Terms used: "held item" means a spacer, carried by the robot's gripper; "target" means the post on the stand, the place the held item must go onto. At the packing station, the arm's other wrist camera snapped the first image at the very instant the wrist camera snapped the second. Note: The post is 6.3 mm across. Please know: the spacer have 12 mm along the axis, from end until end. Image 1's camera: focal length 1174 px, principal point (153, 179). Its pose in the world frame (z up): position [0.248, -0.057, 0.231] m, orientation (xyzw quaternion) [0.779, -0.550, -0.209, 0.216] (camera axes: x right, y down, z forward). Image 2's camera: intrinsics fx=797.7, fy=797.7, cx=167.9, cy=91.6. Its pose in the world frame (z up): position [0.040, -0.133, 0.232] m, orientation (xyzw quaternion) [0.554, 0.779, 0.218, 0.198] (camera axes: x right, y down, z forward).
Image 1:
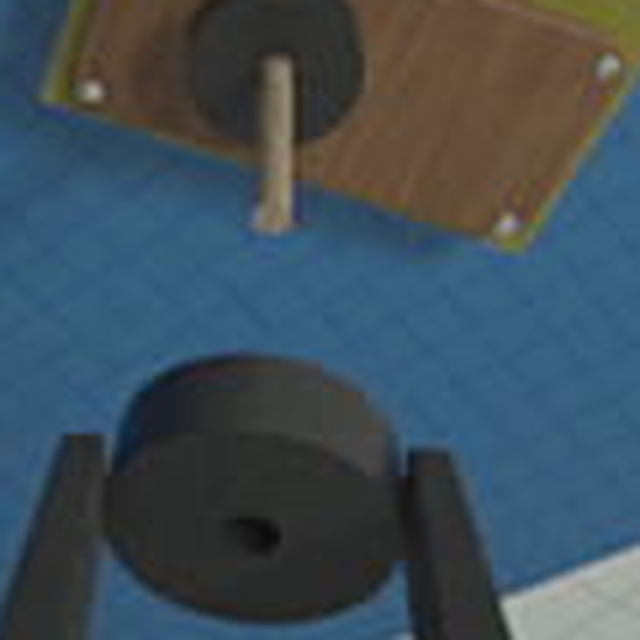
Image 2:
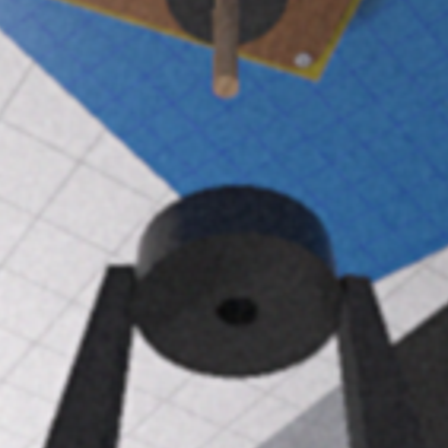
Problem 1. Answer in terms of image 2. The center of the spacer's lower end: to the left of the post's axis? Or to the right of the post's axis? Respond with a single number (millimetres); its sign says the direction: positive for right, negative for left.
+1.8
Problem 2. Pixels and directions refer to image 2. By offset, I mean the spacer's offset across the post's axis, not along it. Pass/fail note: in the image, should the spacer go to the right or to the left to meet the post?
To the left
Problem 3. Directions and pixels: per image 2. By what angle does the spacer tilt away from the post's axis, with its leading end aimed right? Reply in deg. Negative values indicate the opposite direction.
-3
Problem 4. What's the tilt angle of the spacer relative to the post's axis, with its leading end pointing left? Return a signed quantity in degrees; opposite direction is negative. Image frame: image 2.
+3
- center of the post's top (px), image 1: (272, 218)
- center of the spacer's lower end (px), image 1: (256, 454)
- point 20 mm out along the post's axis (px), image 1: (272, 297)
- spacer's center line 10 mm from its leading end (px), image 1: (251, 518)
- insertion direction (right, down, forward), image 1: [0.09, -0.57, 0.82]
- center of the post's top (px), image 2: (225, 86)
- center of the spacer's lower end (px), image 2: (234, 259)
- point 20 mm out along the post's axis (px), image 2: (225, 137)
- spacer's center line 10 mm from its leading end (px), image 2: (236, 300)
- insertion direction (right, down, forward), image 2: [0.07, -0.56, 0.83]
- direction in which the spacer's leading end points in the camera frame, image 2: [0.02, -0.54, 0.84]
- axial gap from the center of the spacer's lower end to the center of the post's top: 53.6 mm
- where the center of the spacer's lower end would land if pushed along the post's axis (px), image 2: (233, 94)
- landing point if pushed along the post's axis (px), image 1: (261, 207)
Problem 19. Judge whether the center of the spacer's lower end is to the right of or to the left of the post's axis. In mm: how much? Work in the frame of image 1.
left, 1.8 mm
